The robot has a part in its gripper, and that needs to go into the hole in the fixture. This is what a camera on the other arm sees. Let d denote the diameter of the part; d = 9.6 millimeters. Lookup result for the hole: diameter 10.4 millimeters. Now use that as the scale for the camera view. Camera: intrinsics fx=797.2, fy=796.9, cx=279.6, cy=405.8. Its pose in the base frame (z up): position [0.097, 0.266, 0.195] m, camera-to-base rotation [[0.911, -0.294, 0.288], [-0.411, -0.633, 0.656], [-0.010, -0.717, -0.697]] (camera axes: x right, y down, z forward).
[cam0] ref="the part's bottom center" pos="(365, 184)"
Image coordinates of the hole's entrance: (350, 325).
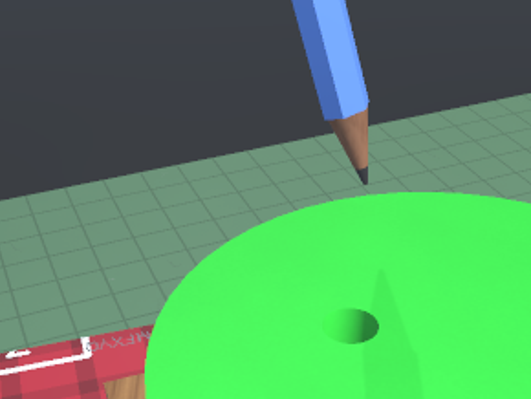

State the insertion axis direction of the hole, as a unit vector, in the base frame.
[0.00, 0.00, -1.00]

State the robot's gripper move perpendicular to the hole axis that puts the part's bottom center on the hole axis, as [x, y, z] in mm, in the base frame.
[-18.6, -29.4, 0.0]

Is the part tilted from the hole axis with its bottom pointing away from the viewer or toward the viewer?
toward

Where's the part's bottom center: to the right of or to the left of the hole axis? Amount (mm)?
right, 1.1 mm

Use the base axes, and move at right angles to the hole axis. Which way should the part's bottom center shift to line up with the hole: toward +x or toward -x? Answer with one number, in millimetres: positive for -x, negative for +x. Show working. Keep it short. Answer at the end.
Move to the right ≈ -1.1 mm, along [0.86, -0.51, 0.00]
Move away from the viewer ≈ -34.7 mm, along [0.51, 0.86, 0.00]
x: -1.1 × 0.86 + -34.7 × 0.51 = -18.6 mm
So: 18.6

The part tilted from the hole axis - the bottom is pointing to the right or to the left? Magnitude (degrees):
right, 18°

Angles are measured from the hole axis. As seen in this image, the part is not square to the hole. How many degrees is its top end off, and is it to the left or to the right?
18 degrees, to the left

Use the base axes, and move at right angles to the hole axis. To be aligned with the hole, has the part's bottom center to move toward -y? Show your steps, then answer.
Move to the right ≈ -1.1 mm, along [0.86, -0.51, 0.00]
Move away from the viewer ≈ -34.7 mm, along [0.51, 0.86, 0.00]
y: -1.1 × -0.51 + -34.7 × 0.86 = -29.3 mm
So: yes

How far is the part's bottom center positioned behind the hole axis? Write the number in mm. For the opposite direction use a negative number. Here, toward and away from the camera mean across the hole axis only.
34.7

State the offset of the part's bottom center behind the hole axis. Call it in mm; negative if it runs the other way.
34.7

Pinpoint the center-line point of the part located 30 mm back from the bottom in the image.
(326, 31)

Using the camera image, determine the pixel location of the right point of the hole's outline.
(378, 327)

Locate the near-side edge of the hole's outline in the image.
(349, 343)

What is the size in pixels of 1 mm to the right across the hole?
5.5

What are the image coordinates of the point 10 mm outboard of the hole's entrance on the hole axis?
(353, 280)

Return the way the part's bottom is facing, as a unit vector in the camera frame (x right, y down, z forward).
[0.30, 0.78, 0.55]

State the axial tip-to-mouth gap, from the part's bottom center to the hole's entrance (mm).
9.4 mm

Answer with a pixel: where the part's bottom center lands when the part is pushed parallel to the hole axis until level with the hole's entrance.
(362, 224)

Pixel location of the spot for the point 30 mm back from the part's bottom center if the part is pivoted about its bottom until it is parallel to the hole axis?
(376, 30)
